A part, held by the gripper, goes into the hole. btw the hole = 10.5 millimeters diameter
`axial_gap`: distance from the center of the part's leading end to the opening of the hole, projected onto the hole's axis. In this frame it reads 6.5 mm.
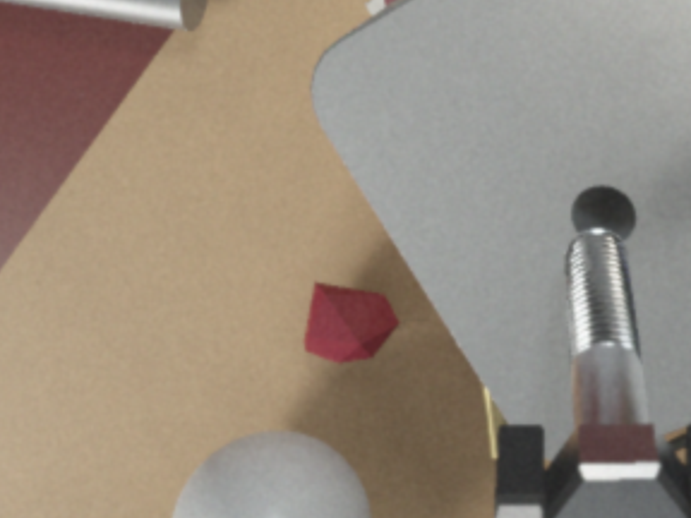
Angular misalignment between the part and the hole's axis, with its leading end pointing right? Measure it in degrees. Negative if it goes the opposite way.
-14.9
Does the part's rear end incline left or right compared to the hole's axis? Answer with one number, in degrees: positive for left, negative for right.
-14.9
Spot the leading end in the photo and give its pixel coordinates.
(595, 253)
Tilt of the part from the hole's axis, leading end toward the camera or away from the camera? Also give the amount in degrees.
5.8° toward
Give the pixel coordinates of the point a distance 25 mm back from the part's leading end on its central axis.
(605, 356)
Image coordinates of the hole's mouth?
(603, 216)
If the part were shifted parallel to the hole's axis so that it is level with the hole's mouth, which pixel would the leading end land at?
(602, 237)
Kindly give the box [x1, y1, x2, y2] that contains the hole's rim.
[571, 185, 636, 246]
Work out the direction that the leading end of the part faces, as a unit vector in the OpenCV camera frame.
[0.01, -0.48, 0.87]
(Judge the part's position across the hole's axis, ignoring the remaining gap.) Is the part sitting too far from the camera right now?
Yes
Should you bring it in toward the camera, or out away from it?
In toward the camera
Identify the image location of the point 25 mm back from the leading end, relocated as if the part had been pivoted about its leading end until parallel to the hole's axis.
(566, 326)
